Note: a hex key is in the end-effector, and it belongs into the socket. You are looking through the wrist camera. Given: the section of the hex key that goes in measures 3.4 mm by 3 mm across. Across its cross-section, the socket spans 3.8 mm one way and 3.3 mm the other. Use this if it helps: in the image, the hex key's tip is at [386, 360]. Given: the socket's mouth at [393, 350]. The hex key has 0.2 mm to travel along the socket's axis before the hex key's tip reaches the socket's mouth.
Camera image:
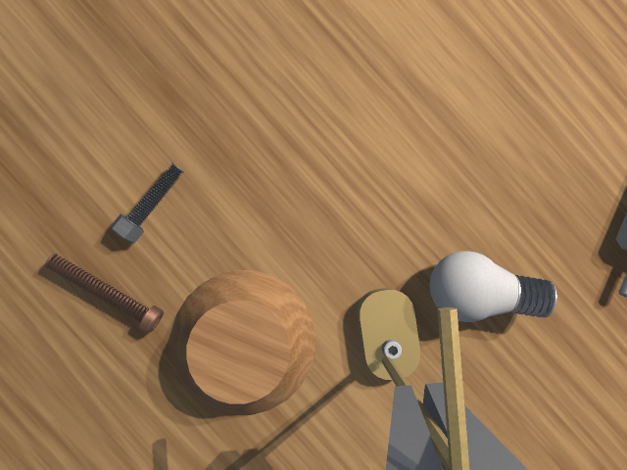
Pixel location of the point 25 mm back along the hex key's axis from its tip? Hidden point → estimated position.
[399, 380]

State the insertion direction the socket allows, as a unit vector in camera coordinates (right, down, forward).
[-0.05, 0.04, 1.00]

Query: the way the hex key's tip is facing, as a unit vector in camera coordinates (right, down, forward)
[0.00, 0.03, 1.00]

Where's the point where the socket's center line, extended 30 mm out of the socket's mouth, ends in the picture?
[416, 372]

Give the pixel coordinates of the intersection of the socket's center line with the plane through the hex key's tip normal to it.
[393, 350]

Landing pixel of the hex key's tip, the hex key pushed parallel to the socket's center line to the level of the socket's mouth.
[386, 360]

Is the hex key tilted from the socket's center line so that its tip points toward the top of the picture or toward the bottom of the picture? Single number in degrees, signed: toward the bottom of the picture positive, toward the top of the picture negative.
0

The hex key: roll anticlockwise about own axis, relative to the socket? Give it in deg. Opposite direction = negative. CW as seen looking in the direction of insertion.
-4

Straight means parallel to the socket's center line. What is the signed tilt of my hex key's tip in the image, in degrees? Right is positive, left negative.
3°

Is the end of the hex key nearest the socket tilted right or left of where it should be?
right

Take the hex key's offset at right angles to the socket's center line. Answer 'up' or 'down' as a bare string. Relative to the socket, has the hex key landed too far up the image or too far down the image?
down

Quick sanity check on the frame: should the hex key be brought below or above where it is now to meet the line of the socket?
Above
